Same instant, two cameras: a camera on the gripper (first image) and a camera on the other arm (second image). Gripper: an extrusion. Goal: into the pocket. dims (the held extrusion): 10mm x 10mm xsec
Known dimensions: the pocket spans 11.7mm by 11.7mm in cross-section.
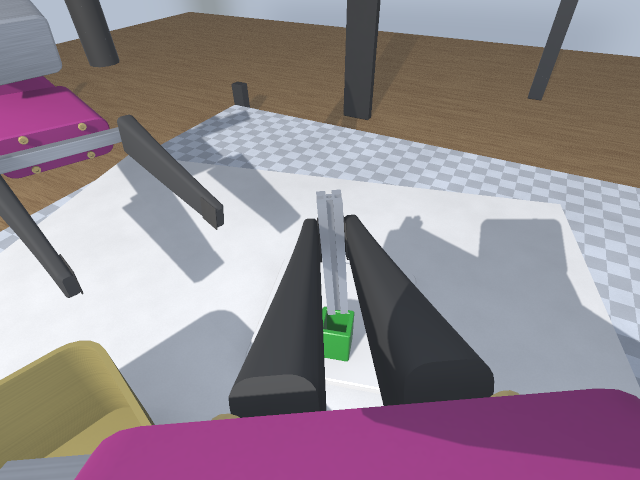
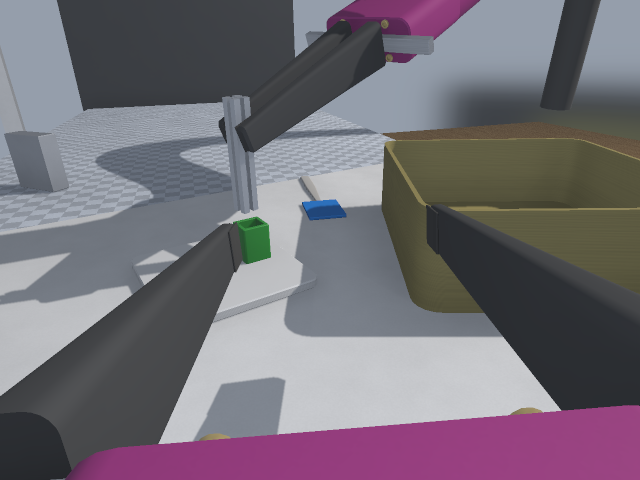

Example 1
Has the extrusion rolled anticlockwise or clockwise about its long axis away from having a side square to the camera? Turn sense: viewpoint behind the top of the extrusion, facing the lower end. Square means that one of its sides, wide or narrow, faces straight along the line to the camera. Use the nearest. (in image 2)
anticlockwise
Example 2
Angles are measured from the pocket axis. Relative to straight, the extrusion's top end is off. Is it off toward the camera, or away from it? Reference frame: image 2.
toward
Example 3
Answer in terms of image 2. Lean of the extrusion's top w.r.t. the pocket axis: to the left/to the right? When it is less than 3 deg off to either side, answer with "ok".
ok
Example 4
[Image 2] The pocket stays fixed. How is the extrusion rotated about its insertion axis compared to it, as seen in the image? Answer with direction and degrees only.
counterclockwise 13.9 degrees
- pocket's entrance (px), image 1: (336, 320)
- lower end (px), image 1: (337, 306)
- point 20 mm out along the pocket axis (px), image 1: (337, 294)
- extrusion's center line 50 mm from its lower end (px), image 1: (331, 225)
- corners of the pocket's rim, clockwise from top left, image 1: (327, 310), (349, 313), (345, 332), (322, 328)
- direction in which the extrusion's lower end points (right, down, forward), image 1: [0.08, 0.79, 0.61]
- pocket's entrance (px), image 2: (250, 223)
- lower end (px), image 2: (246, 209)
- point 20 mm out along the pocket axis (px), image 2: (247, 191)
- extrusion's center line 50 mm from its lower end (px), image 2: (238, 124)
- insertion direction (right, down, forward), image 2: [0.02, 0.91, 0.41]
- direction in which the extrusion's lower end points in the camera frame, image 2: [0.00, 0.88, 0.48]
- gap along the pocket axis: 9.2 mm
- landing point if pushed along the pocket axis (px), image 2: (247, 223)
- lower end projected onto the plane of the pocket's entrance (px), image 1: (337, 318)
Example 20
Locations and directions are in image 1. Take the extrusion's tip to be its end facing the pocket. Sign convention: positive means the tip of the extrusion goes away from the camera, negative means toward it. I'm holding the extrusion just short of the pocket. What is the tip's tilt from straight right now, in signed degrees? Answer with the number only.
-2.5
